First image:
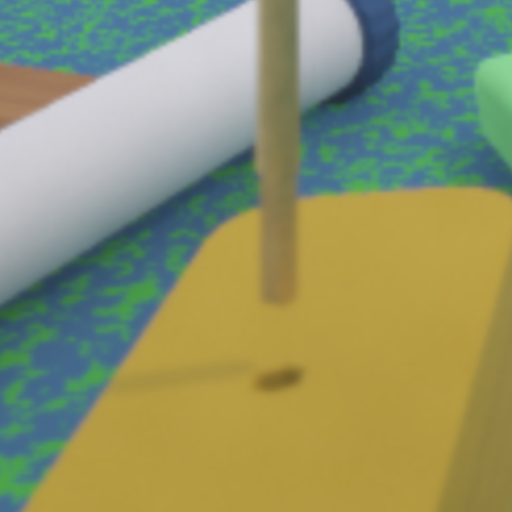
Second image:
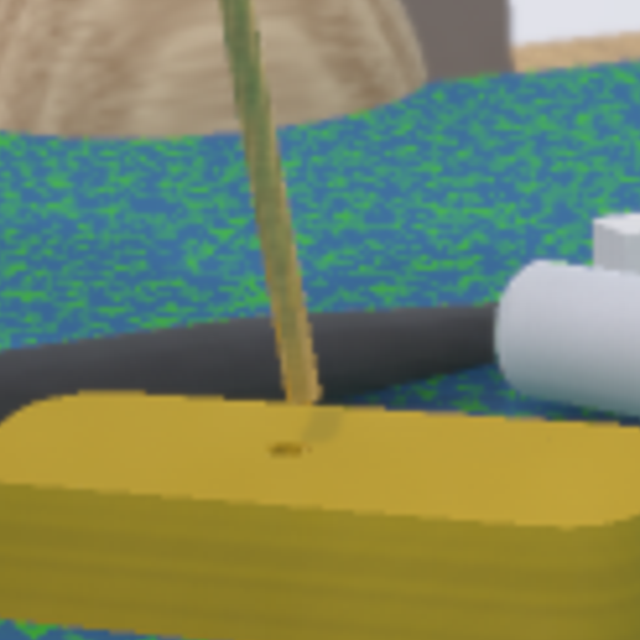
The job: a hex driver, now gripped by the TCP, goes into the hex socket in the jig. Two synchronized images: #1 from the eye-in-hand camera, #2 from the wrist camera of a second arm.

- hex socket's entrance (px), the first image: [277, 377]
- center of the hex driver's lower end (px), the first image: [278, 297]
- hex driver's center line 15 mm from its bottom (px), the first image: [278, 105]
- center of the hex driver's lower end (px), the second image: [304, 399]
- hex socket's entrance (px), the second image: [288, 448]
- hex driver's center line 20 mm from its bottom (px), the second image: [270, 206]
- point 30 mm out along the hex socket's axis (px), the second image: [270, 141]
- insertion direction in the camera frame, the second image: [0.07, 0.99, 0.13]
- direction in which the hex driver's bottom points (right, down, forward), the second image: [0.18, 0.95, 0.27]
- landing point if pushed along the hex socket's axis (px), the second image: [307, 451]
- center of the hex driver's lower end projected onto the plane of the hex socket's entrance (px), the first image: [289, 364]
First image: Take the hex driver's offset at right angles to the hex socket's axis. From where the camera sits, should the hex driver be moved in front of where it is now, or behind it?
in front
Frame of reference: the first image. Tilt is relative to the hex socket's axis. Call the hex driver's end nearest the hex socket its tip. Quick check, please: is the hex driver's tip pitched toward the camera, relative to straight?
No
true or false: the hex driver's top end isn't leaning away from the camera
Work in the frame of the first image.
true
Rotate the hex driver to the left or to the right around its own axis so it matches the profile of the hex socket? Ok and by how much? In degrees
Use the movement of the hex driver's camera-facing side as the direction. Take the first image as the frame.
Hard to tell from this view: probably between 23.0° left and 13.0° right. I'd look again from closer, or from another side.
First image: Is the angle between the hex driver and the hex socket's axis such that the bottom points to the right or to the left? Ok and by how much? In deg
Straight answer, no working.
8.9° left
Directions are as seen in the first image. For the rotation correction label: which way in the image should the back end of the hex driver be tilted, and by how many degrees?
Left, 8.9°
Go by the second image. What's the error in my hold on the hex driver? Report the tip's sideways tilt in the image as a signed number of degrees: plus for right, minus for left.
5.9°
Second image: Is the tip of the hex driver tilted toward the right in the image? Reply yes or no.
yes
